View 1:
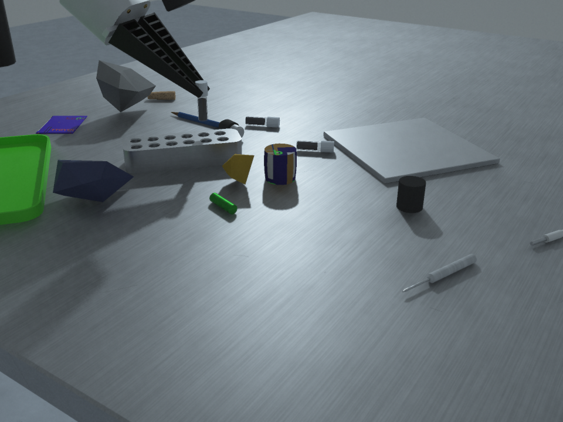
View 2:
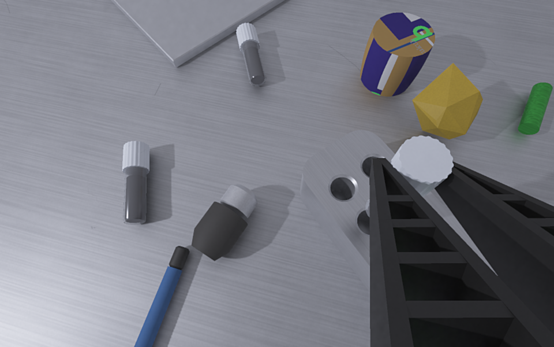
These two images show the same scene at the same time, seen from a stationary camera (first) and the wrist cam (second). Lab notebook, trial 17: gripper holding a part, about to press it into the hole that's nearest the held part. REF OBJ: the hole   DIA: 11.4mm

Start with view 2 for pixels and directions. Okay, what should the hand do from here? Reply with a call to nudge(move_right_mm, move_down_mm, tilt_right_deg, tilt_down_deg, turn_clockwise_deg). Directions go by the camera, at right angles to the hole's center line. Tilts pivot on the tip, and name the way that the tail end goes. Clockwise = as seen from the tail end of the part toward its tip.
nudge(1.4, -0.1, 1, 0, 0)
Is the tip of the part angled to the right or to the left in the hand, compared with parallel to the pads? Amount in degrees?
Right, 1 degree
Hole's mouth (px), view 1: (203, 134)
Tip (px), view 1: (203, 120)
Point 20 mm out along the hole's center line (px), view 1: (202, 117)
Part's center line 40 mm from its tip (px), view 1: (201, 85)
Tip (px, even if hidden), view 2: (379, 210)
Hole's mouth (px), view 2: (370, 221)
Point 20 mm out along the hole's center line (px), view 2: (385, 207)
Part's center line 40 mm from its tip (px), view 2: (420, 164)
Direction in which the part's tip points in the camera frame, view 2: [0.03, 0.41, 0.91]
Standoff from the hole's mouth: 1.7 cm
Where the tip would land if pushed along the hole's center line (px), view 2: (367, 221)
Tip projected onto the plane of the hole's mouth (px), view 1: (203, 134)
